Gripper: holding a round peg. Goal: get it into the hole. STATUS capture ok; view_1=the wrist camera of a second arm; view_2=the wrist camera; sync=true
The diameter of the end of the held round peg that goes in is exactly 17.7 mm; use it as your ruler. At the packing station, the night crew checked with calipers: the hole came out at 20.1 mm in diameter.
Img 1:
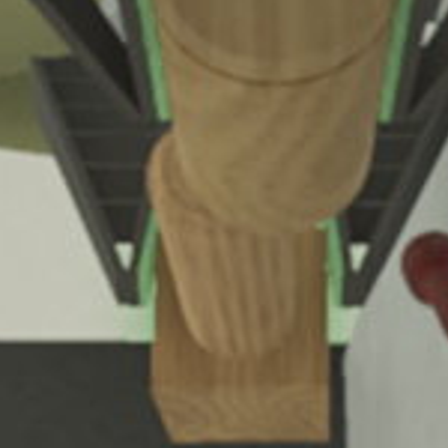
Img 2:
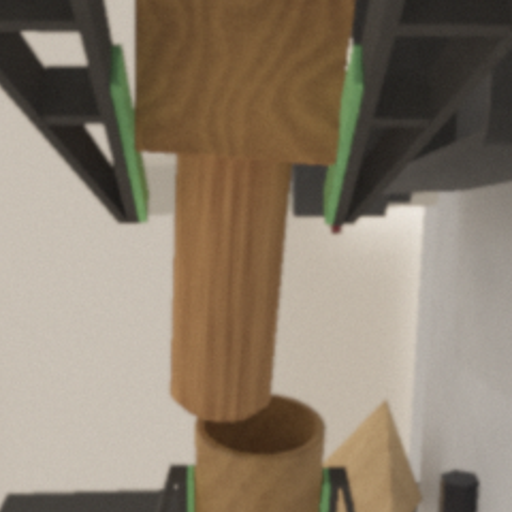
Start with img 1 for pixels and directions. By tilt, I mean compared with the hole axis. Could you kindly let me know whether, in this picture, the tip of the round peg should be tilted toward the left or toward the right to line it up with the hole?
The tip should be tilted toward the right.

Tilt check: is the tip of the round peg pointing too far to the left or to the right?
left

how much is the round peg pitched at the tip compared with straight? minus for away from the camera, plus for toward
-4°

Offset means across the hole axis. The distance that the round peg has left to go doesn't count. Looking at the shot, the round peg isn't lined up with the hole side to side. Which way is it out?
Left

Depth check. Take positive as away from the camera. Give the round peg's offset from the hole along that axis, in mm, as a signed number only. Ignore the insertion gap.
-1
